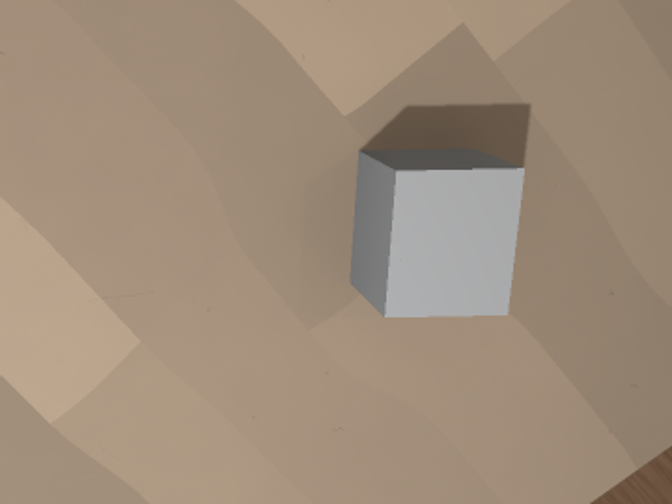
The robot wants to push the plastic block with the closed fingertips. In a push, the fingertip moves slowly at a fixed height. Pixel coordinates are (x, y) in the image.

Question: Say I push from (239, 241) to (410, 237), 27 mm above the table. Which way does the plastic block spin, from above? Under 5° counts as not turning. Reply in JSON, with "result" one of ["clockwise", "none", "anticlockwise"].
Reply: {"result": "none"}
